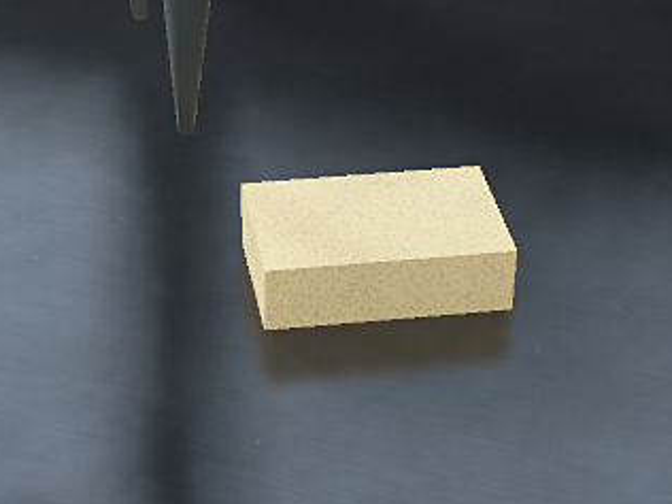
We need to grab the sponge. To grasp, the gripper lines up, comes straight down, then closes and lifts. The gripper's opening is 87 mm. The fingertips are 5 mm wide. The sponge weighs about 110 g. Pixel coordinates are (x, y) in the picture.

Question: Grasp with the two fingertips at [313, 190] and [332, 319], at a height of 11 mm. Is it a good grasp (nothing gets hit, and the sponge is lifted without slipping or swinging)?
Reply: Yes.
